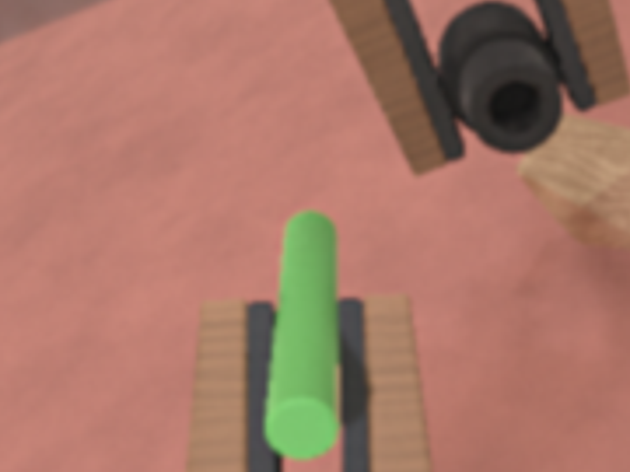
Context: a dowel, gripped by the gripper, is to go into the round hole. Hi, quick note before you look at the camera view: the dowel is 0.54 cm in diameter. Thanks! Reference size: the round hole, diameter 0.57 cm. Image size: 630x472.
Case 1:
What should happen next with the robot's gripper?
Move the dowel 23 mm right and 8 mm to the near side. Then push it straight in.
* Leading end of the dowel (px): [310, 233]
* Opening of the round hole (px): [516, 109]
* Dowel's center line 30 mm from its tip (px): [304, 372]
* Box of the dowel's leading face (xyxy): [285, 209, 336, 257]
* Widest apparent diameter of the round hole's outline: 56 px
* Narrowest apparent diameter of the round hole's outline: 52 px
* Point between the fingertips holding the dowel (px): [307, 316]
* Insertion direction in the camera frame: [-0.04, -0.45, 0.89]
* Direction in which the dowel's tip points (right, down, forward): [-0.04, -0.45, 0.89]
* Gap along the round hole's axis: 4 mm
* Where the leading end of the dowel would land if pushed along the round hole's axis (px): [311, 219]
